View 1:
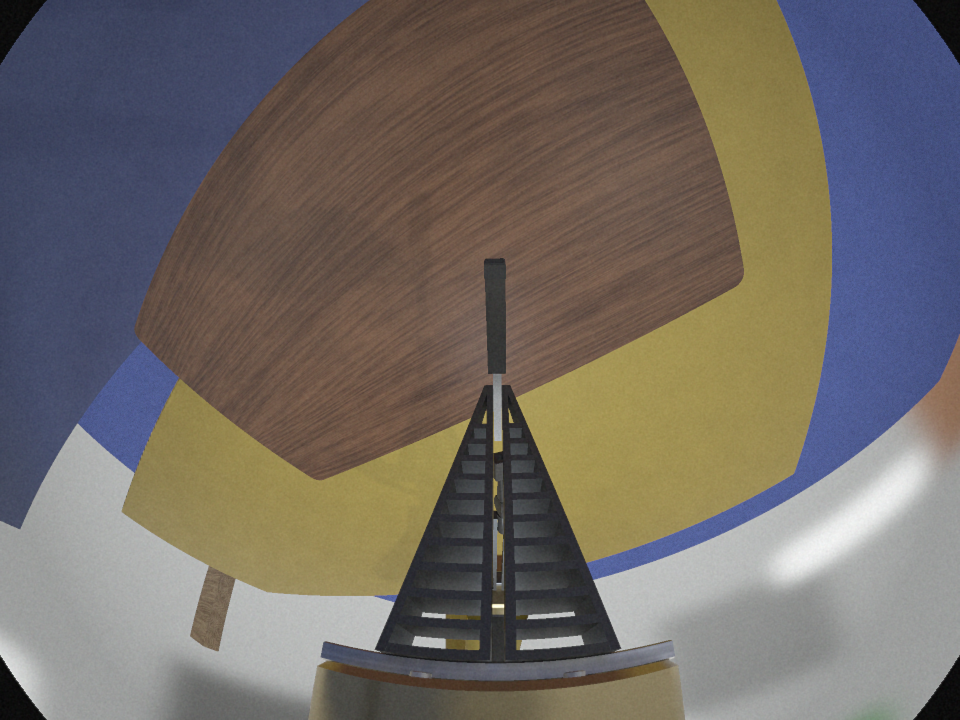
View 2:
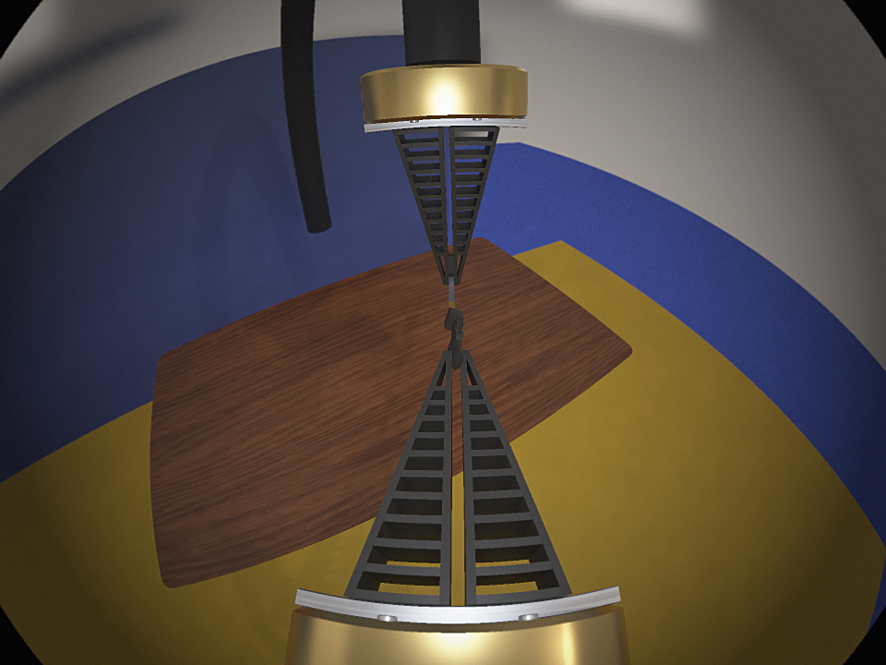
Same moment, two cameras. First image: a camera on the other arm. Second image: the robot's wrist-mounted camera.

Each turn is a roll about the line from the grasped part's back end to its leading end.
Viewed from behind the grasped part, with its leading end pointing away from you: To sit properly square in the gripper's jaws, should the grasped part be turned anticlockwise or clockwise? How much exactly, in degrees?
21° anticlockwise
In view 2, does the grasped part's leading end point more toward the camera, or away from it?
Away
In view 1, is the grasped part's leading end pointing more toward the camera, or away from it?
Toward
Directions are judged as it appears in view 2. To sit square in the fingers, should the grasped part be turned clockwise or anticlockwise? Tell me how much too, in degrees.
21° anticlockwise
